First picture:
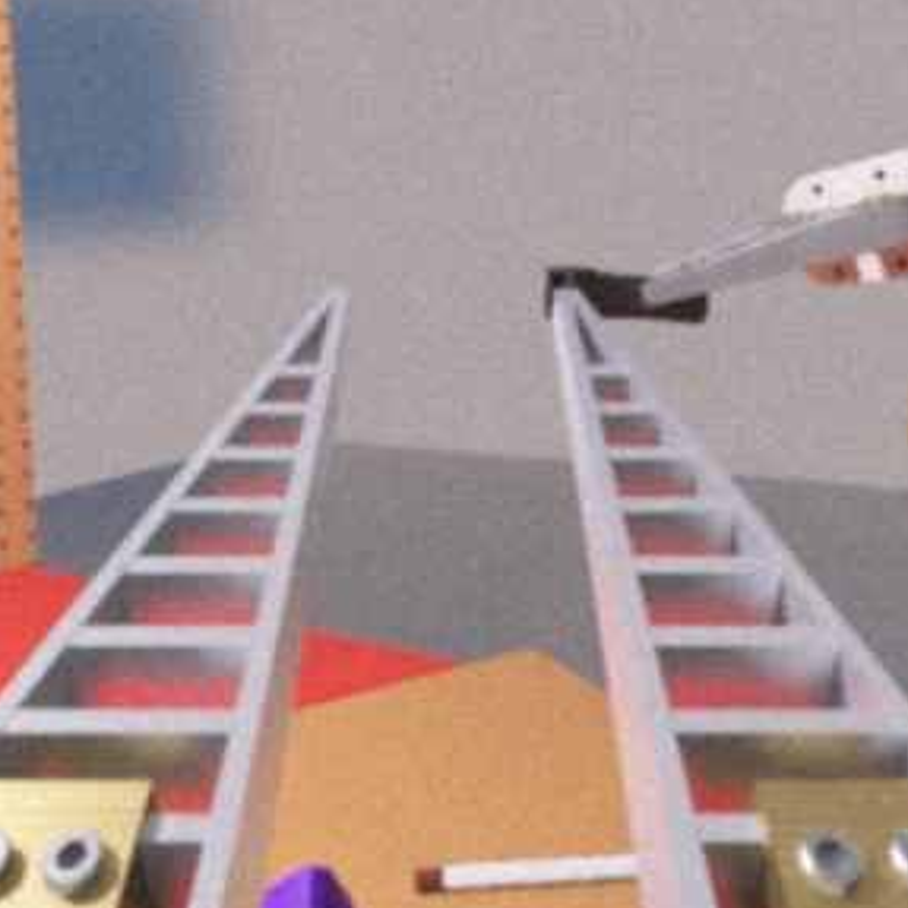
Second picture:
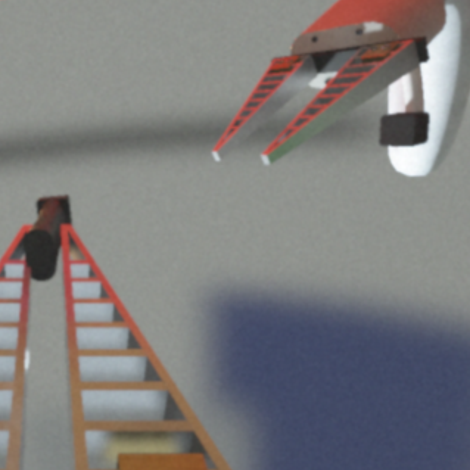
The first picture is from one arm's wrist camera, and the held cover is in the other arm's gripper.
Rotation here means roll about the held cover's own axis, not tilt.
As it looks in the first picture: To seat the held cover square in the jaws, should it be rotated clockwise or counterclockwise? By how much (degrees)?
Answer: counterclockwise, 6.6 degrees
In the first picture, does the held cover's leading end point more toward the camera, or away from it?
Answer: toward
